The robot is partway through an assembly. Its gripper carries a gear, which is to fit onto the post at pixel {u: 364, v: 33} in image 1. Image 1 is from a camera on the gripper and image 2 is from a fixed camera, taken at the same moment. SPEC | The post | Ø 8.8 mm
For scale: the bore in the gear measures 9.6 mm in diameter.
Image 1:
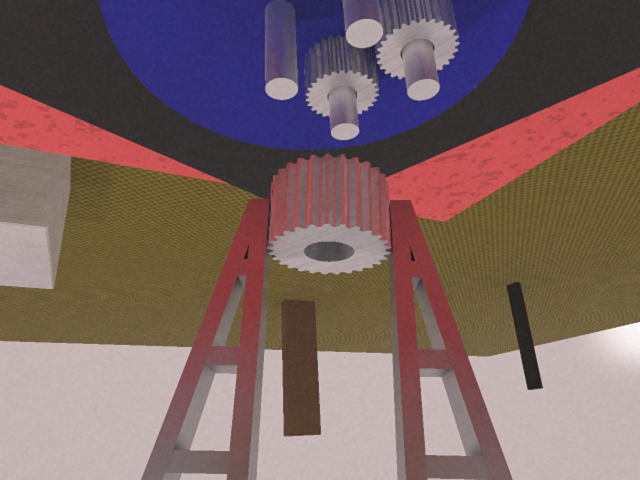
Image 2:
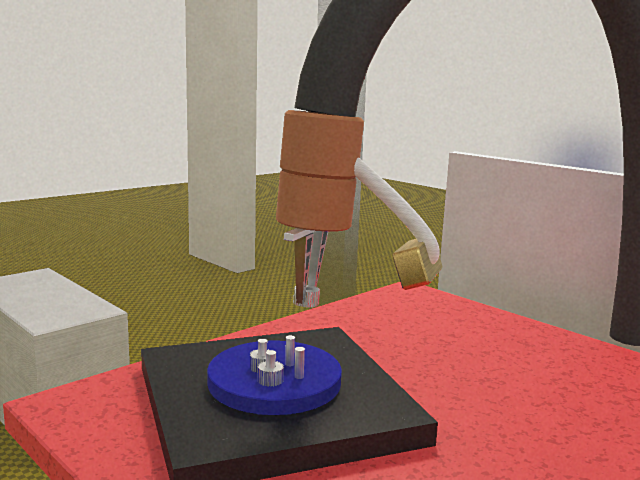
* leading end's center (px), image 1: [329, 187]
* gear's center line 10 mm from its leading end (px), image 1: [329, 232]
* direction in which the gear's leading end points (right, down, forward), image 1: [0.02, -0.91, 0.42]
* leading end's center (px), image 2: [305, 303]
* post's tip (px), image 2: [299, 348]
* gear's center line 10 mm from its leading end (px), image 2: [306, 292]
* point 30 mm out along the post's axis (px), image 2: [300, 318]
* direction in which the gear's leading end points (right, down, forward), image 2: [-0.10, 0.97, 0.21]
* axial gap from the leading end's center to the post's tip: 4.06 cm
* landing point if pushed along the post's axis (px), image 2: [304, 344]
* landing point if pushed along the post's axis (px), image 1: [319, 34]
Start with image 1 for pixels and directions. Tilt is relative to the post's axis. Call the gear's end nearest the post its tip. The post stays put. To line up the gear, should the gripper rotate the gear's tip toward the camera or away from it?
Rotate the tip 3° toward the camera.
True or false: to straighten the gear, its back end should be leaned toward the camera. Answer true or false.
false
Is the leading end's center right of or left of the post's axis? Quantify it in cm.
1.04 cm left
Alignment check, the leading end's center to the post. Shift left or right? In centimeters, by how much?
1.04 cm right
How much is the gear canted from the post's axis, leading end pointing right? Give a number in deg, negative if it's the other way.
3
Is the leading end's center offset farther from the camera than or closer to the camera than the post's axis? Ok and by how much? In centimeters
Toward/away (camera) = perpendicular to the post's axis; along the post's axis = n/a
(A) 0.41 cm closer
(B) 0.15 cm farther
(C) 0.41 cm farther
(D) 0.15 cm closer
D
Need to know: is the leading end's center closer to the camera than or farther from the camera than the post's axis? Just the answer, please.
closer
